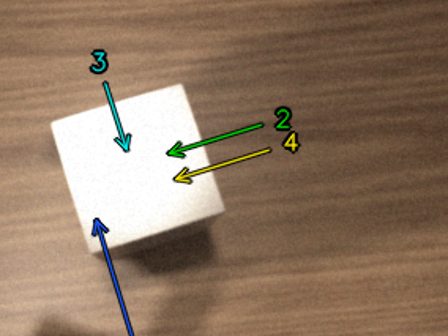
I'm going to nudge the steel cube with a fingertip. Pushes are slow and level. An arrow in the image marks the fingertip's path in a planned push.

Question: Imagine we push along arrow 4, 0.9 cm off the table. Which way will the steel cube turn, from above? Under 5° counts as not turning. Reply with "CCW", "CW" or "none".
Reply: none
